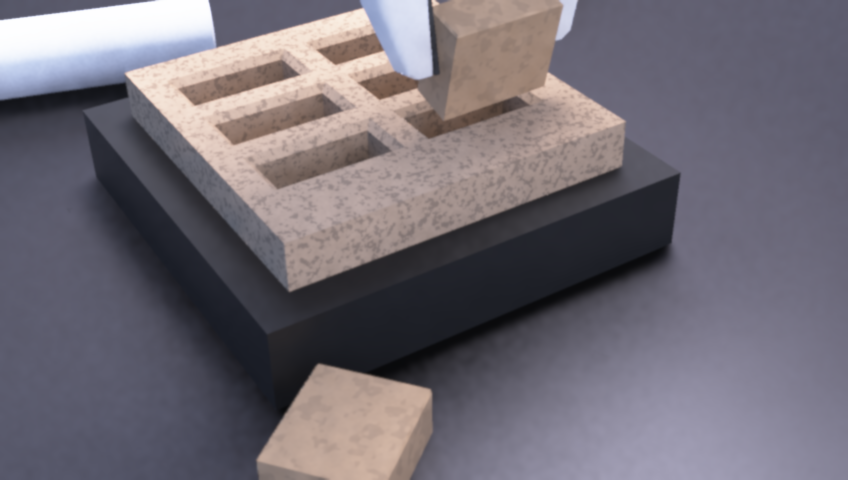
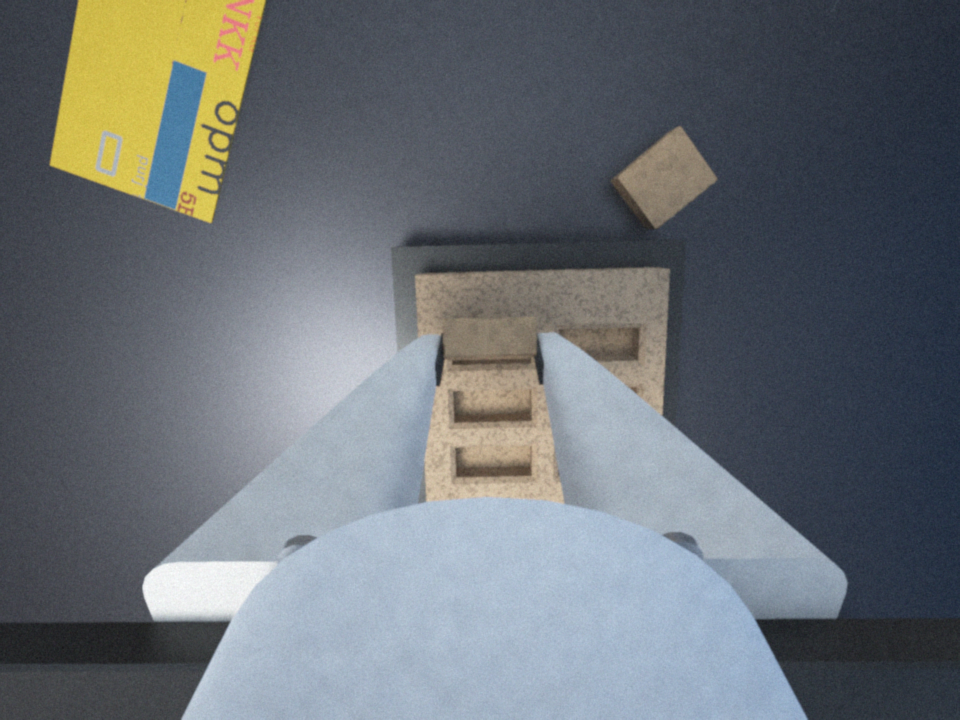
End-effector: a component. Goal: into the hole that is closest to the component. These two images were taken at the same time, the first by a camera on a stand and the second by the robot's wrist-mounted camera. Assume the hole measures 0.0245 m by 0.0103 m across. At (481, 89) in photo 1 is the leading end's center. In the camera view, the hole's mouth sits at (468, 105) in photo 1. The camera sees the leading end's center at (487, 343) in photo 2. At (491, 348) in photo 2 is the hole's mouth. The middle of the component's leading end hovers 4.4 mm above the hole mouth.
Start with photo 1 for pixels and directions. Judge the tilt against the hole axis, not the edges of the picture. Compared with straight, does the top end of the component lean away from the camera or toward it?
toward
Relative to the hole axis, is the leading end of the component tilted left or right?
Left
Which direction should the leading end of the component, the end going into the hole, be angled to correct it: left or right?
right
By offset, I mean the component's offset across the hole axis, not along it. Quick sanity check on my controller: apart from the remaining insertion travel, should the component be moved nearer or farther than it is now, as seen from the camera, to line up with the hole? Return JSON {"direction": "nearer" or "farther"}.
{"direction": "farther"}
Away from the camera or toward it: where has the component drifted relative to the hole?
Toward it
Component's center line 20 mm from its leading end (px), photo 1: (496, 8)
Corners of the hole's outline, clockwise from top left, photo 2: (450, 332), (531, 330), (532, 364), (451, 366)
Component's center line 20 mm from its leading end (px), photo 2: (489, 337)
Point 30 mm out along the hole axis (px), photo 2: (494, 372)
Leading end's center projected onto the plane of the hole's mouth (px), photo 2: (487, 340)
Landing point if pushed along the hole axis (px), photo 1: (480, 109)
